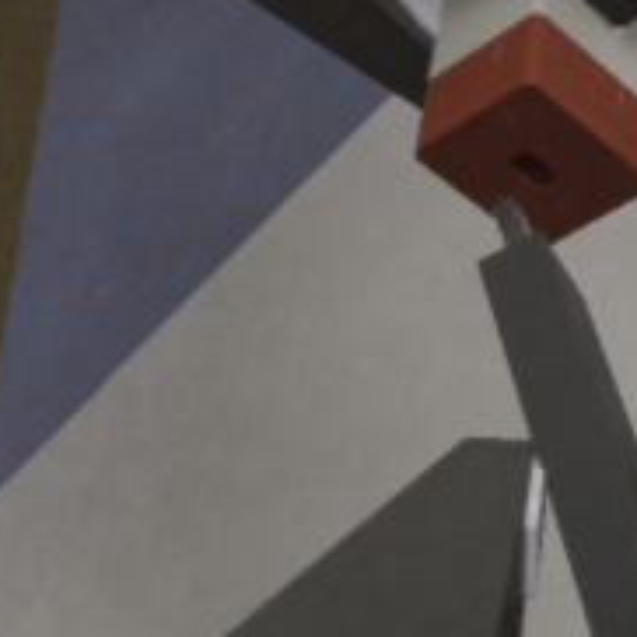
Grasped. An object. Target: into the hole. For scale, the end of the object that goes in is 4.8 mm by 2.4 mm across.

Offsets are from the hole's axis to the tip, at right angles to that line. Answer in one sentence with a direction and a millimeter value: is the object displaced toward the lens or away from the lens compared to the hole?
It is displaced 2.3 mm away from the lens.
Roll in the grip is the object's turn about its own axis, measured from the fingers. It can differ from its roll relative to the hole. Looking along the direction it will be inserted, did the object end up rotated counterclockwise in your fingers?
Yes
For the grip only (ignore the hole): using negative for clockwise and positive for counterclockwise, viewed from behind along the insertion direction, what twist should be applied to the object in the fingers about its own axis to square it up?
-23°
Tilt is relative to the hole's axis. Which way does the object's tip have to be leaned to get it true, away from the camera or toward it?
Toward
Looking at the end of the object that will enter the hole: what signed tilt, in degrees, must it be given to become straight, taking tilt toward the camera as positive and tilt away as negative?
6°
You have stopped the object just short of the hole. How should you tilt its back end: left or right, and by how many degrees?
Left, 18°
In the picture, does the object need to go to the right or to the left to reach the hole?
It needs to go to the right.
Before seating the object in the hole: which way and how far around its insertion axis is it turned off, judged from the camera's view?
clockwise 20°
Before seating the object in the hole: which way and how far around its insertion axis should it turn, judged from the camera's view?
counterclockwise 20°
